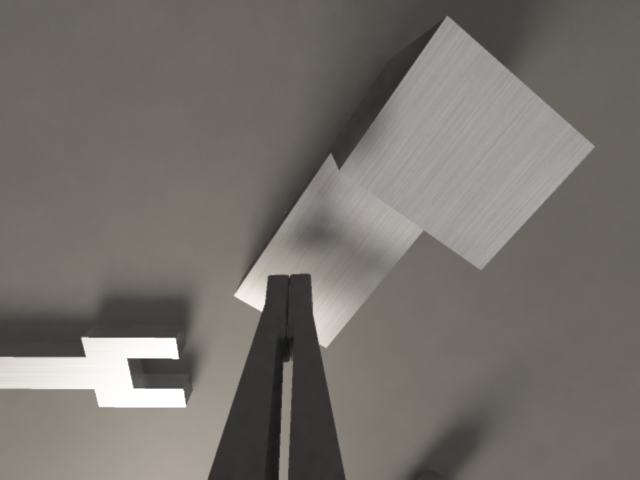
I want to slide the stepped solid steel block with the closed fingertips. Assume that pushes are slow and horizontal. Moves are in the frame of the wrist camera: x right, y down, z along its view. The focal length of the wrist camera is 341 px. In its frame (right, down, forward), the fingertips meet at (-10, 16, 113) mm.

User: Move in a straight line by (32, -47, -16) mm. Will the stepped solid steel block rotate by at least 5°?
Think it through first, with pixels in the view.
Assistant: The push goes from (291, 288) to (398, 131).
In the view, it goes mostly up.
The center of mass is at (387, 189). Projected to the push's height, it's at (391, 194).
The push's line passes left of the center of mass.
Pushing up, left of the center of mass, turns it clockwise.
Answer: Yes

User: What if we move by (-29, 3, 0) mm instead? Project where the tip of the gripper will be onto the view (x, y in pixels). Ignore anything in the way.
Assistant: (203, 296)

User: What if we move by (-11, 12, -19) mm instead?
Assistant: (247, 340)

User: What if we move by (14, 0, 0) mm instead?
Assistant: (334, 288)

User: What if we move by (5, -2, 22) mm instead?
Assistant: (308, 274)
